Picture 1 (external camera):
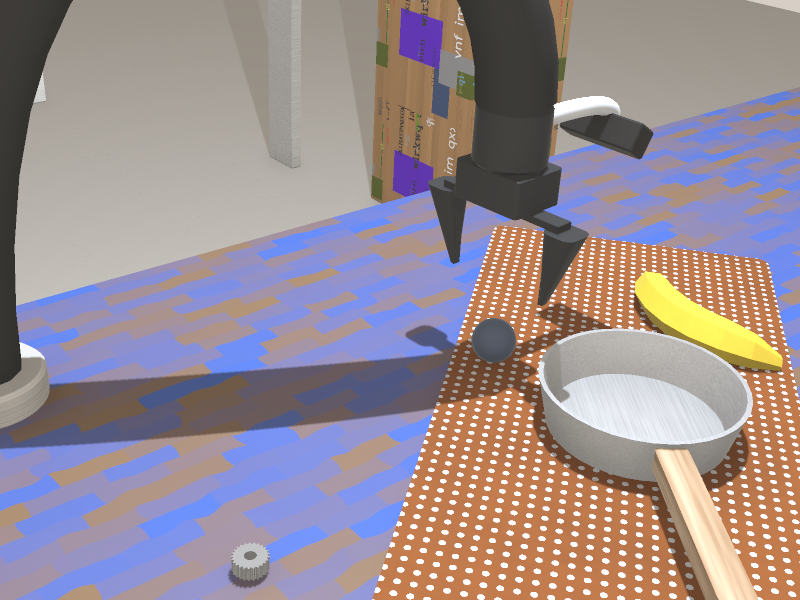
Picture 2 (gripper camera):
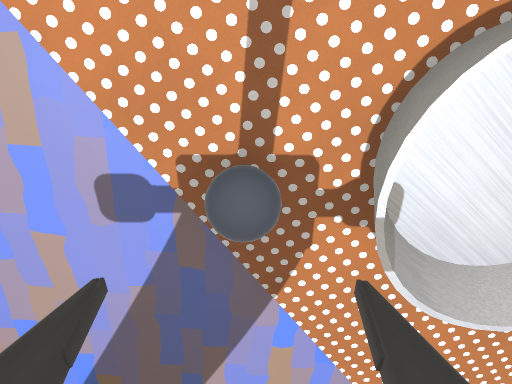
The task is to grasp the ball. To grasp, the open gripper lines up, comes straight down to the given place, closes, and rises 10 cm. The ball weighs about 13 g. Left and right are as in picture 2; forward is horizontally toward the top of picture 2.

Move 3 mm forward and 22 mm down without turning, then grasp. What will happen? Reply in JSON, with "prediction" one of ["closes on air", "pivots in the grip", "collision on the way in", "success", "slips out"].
{"prediction": "closes on air"}

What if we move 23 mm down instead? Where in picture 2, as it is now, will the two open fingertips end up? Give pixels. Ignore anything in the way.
(127, 240) and (342, 241)

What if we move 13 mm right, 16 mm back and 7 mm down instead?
(156, 300) and (380, 302)

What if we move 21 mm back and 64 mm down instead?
(158, 223) and (322, 224)

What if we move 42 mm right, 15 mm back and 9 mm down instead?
(233, 297) and (456, 299)

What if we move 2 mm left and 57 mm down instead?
(145, 194) and (324, 196)

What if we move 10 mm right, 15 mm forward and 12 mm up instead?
(113, 276) and (404, 278)

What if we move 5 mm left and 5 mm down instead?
(96, 272) and (336, 274)
